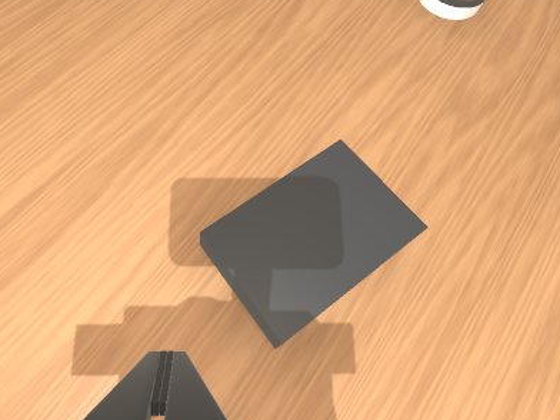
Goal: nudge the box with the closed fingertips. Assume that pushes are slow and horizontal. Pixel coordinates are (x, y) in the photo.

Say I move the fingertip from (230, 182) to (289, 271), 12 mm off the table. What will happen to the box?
It slides, and turns counterclockwise by about 40° (seen from above).
